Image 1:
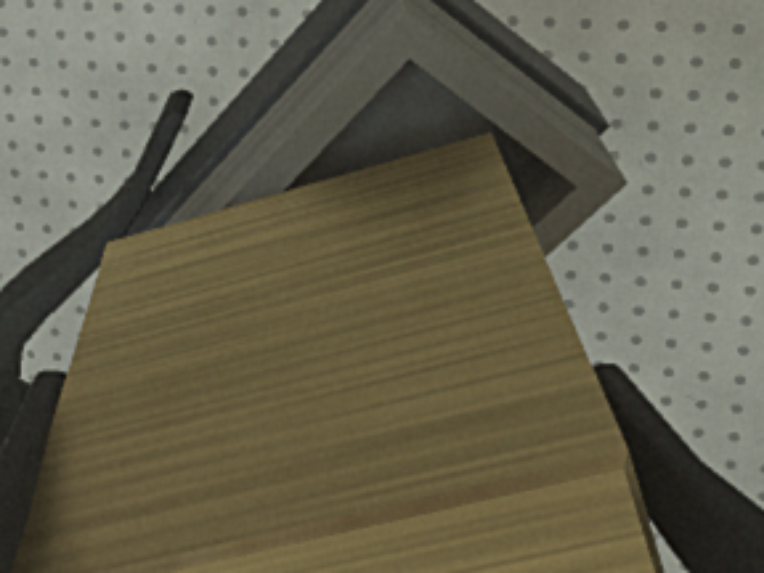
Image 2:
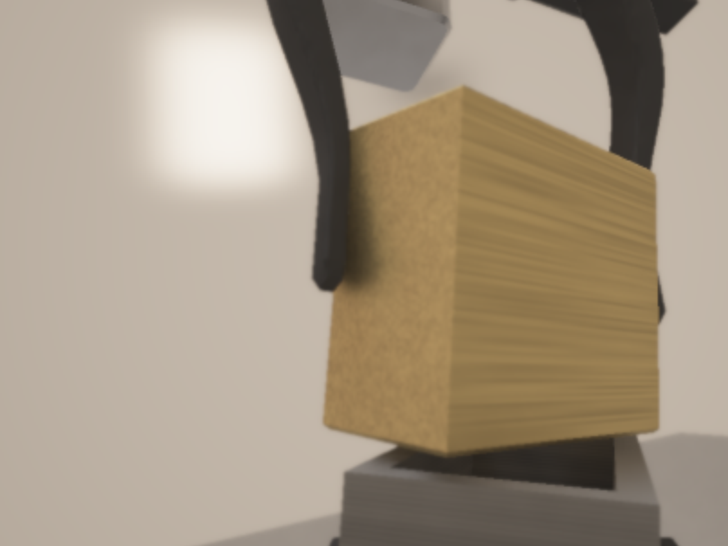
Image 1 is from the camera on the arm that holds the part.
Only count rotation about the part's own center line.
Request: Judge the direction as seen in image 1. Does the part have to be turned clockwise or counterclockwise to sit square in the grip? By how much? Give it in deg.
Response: Clockwise, 19°

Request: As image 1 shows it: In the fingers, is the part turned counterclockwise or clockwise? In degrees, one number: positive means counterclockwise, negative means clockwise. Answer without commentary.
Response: 19

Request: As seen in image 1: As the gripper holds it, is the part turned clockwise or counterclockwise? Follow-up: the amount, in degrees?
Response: Counterclockwise, 19°
